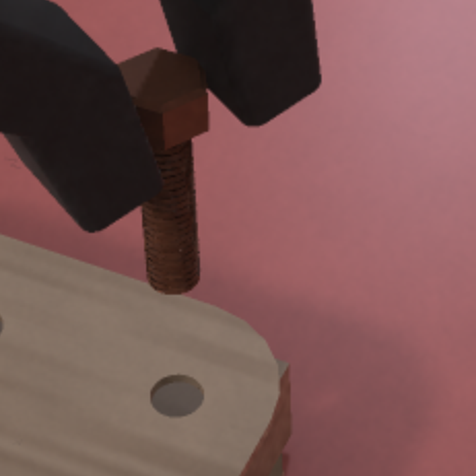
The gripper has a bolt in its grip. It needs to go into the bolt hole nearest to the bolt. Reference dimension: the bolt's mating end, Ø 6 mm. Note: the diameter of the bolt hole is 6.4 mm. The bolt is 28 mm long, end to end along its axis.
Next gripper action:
Swing the bolt's rear end 6° to the near side, pivoting on its tip. Shift the bolt 1 mm left and 1 mm to the near side. Then slide it straight in.
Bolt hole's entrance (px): (177, 395)
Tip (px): (173, 278)
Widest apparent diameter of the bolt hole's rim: 54 px
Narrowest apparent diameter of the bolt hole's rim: 42 px
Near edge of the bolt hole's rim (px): (179, 417)
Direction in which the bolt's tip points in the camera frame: [-0.04, 0.68, 0.73]
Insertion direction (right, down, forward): [-0.03, 0.61, 0.80]
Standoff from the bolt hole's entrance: 20 mm
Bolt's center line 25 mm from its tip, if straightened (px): (157, 117)
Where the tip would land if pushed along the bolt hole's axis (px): (185, 389)
